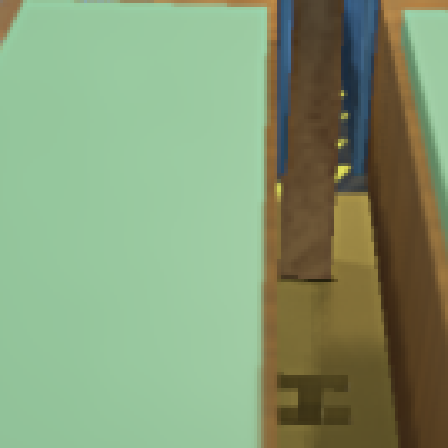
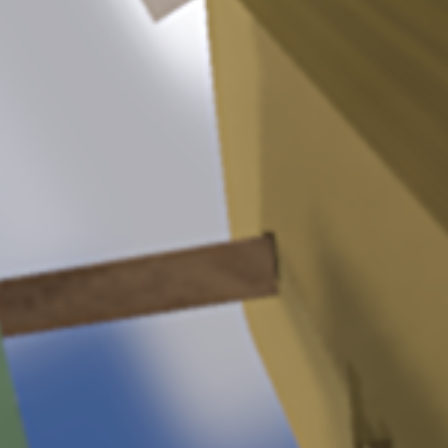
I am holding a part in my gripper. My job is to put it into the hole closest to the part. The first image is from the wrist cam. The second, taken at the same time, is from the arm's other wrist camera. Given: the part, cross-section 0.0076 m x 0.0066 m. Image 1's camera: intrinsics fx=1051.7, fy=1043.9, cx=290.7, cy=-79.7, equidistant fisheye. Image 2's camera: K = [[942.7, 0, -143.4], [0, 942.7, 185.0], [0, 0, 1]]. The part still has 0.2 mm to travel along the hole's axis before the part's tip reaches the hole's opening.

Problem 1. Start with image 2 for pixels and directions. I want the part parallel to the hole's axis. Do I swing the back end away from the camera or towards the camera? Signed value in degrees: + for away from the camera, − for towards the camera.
0

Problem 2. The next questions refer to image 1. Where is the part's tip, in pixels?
(304, 269)

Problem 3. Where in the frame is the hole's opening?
(304, 270)

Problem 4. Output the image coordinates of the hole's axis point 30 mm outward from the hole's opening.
(312, 84)

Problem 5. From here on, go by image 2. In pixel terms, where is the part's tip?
(269, 255)

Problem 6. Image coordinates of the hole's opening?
(270, 255)

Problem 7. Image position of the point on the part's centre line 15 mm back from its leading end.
(127, 279)

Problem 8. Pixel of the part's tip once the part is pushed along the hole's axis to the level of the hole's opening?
(270, 255)

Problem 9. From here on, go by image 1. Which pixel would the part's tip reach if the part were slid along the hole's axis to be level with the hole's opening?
(304, 270)
